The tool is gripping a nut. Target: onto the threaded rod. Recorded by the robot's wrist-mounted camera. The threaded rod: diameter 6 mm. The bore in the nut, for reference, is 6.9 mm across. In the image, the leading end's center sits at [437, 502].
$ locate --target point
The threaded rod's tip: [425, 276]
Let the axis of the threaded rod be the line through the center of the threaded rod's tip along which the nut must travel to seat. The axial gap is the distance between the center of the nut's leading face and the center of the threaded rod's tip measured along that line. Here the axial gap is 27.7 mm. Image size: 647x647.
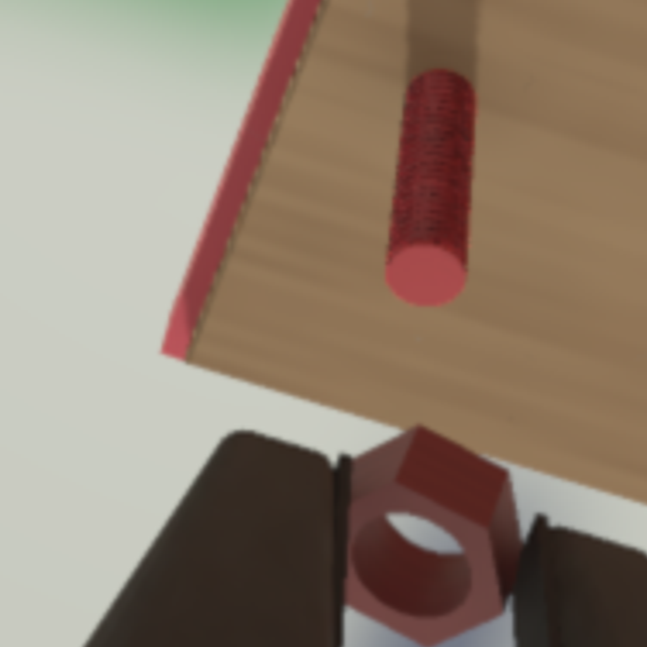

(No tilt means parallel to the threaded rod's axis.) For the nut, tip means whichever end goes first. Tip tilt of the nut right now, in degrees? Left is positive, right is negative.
-13.4°

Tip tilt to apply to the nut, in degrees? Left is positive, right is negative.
+13.4°

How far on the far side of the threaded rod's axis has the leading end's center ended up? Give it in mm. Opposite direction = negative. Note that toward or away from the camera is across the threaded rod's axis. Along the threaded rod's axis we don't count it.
-7.5

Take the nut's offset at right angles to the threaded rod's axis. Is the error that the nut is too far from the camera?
No
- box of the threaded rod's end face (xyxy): [385, 243, 466, 308]
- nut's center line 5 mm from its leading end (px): [411, 565]
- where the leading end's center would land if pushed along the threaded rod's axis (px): [457, 193]
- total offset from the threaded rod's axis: 7.7 mm
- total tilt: 14.0°
